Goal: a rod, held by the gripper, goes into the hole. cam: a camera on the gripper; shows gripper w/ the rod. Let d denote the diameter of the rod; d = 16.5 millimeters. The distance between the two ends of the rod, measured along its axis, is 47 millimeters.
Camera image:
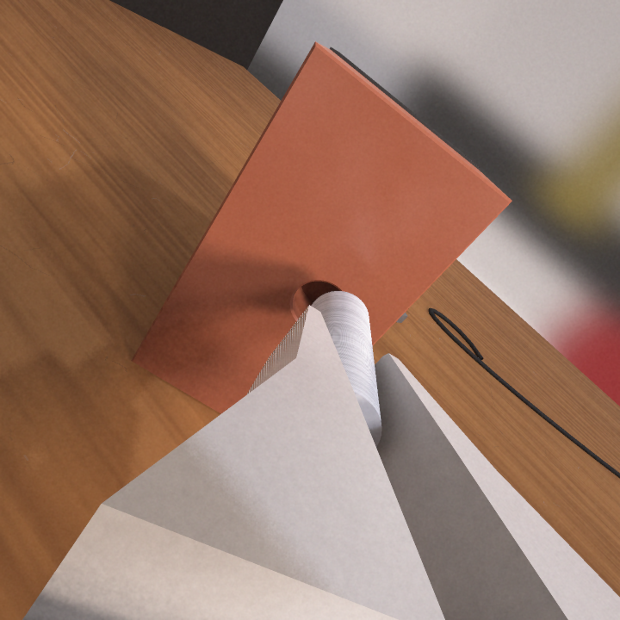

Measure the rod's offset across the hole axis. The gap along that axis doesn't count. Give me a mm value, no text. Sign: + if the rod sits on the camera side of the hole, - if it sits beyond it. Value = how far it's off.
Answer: 6

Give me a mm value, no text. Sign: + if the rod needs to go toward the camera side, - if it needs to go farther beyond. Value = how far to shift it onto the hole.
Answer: -6

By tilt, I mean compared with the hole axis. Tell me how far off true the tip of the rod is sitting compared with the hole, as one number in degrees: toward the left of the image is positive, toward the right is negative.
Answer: 2°

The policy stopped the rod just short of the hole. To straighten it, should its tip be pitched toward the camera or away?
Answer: Its tip should be pitched toward the camera.

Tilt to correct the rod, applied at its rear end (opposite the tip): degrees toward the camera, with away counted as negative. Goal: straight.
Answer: -6°

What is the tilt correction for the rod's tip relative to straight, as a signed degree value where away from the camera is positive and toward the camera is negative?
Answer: -6°

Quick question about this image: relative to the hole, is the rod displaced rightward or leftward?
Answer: It's displaced rightward.

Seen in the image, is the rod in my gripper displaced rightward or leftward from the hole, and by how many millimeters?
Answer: Rightward, 6 mm
